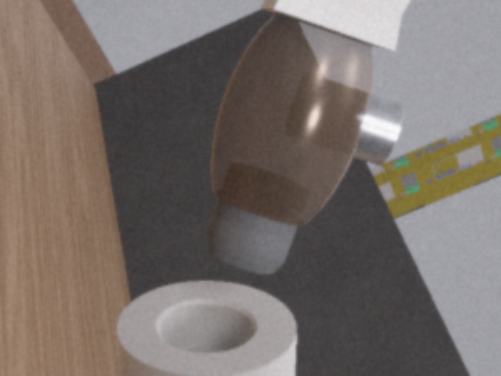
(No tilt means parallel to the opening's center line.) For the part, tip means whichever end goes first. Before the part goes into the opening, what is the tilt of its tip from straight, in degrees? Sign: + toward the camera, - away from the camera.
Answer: +14°
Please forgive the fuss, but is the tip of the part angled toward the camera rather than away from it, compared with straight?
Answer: Yes
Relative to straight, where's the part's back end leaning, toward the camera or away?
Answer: It's leaning away from the camera.
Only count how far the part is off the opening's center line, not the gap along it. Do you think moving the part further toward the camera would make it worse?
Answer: No
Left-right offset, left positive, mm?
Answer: -3.2 mm
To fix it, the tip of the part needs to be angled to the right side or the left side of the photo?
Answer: It needs to be angled to the right side.
